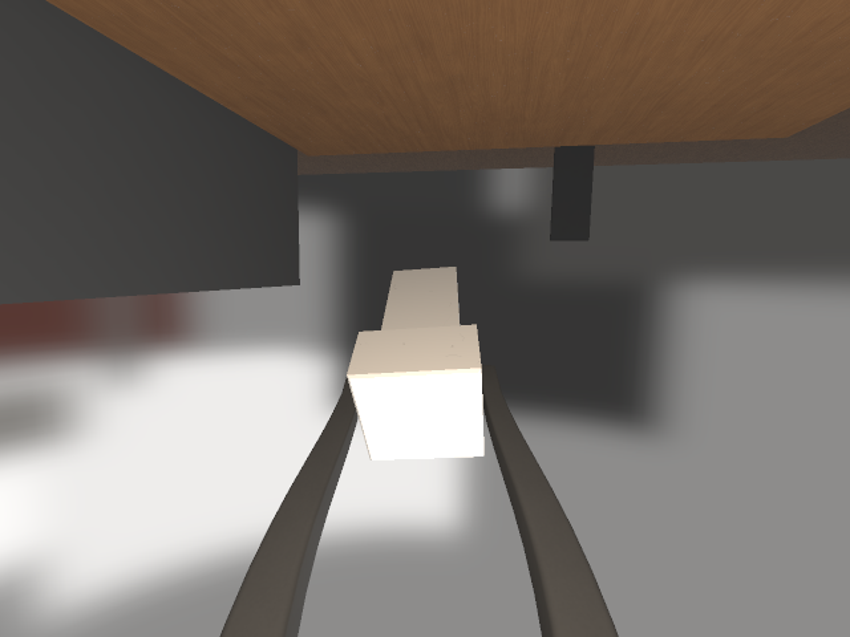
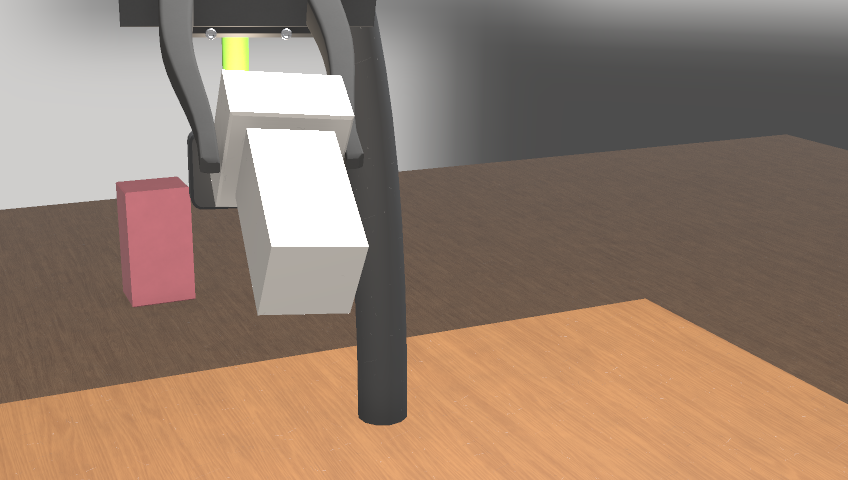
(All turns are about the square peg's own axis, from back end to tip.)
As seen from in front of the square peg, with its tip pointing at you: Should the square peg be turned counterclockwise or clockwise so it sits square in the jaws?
Counterclockwise
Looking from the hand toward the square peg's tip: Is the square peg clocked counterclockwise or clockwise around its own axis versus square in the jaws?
Counterclockwise
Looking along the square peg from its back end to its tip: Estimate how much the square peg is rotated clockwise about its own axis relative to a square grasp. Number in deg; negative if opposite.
-6
